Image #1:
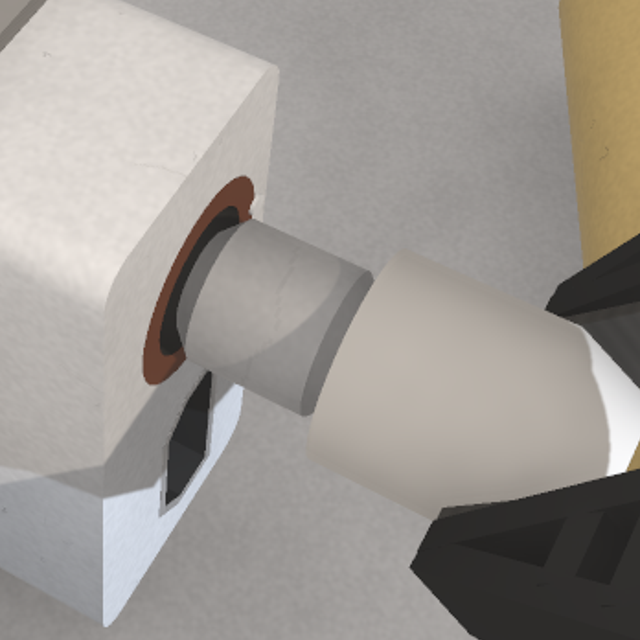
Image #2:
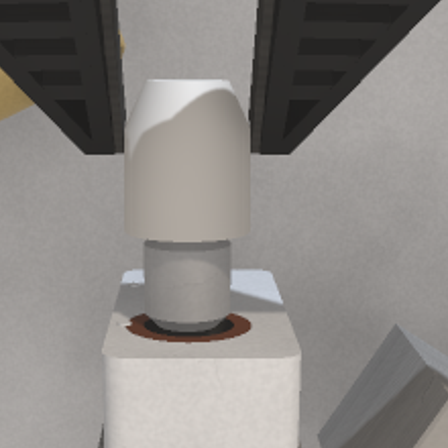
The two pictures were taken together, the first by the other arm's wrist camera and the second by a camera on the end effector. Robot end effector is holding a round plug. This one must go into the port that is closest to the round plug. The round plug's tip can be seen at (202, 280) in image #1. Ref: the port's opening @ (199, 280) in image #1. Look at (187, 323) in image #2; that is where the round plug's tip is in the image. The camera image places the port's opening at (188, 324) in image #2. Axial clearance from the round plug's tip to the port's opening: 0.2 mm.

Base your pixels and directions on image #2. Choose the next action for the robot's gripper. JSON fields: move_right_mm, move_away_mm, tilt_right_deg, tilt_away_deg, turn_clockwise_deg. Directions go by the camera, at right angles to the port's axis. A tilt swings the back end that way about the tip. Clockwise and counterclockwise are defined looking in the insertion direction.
{"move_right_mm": 0.2, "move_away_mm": -0.1, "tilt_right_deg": 0, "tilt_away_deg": 0, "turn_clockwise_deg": 0}
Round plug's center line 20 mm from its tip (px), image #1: (429, 387)
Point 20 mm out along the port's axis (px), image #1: (425, 388)
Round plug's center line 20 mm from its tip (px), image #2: (187, 189)
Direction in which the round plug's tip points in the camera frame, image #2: [0.00, 0.98, 0.20]
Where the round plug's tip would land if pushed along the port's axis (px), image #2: (187, 324)
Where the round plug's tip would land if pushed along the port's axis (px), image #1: (200, 279)
